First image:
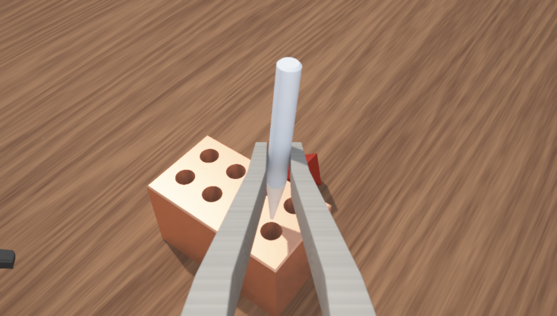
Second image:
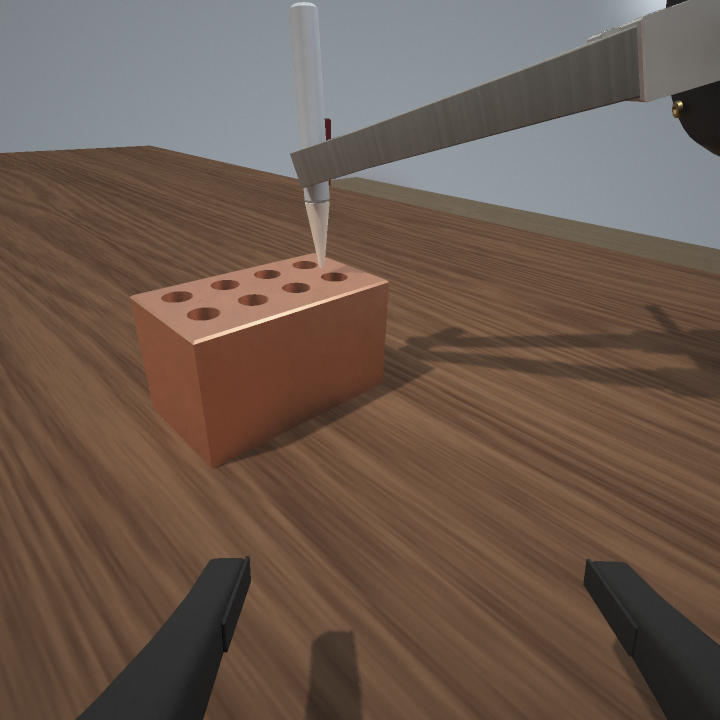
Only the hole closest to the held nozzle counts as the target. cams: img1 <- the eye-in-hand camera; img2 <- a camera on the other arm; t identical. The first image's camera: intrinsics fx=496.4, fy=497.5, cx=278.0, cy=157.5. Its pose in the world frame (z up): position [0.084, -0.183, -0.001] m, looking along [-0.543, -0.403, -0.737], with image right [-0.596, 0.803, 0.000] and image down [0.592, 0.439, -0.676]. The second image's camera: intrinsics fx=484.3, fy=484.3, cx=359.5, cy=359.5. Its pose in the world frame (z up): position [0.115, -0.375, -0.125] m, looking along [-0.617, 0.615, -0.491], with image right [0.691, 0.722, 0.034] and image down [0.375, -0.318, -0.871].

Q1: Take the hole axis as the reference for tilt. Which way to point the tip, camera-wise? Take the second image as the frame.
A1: Away from the camera.
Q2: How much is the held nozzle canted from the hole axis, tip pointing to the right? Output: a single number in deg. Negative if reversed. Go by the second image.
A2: 4
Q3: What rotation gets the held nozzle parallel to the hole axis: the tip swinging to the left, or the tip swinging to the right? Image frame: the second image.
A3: Left
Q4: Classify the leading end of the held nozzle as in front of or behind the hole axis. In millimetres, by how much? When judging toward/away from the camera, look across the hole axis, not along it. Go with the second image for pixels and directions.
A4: 1 mm behind
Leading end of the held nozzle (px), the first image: [271, 218]
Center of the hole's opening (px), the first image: [271, 231]
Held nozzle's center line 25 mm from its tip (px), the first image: [276, 178]
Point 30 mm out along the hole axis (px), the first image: [270, 188]
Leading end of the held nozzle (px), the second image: [321, 267]
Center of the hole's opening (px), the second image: [334, 276]
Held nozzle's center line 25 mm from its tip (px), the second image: [316, 197]
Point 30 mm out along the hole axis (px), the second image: [335, 193]
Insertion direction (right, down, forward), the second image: [-0.03, 0.87, 0.49]
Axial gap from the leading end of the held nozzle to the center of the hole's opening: 3 mm
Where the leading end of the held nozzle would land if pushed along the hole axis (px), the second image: [321, 275]
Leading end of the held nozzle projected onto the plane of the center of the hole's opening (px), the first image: [271, 222]
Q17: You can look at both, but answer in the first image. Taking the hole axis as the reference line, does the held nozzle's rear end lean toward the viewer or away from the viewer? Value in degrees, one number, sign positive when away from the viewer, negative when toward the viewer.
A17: 5
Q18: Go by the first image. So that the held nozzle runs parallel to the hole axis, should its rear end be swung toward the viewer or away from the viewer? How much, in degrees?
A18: 5° toward
